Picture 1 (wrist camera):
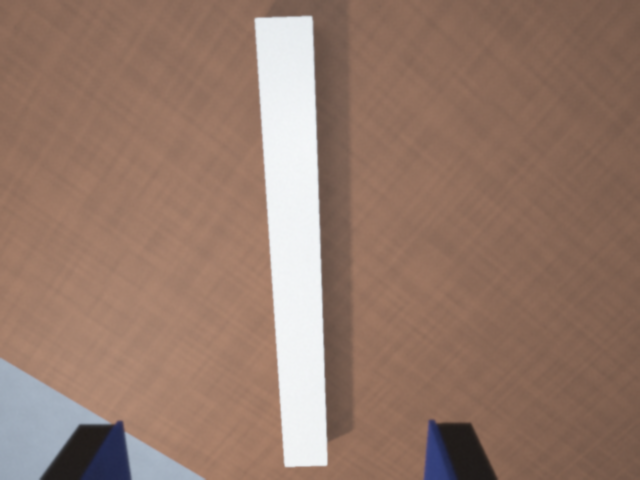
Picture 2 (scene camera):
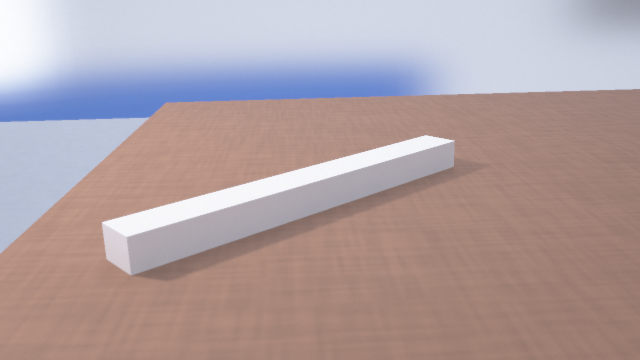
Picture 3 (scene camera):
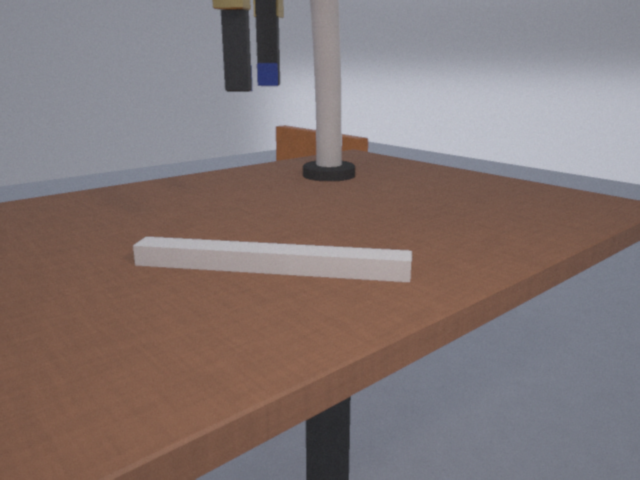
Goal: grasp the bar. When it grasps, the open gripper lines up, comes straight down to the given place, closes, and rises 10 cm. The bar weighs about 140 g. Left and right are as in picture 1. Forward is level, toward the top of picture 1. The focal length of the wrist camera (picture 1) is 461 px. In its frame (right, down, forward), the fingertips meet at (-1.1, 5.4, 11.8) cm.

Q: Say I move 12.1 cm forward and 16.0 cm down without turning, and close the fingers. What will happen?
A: It's held firmly, and lifts cleanly.

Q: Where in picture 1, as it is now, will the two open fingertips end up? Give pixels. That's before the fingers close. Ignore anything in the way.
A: (222, 27) and (371, 28)
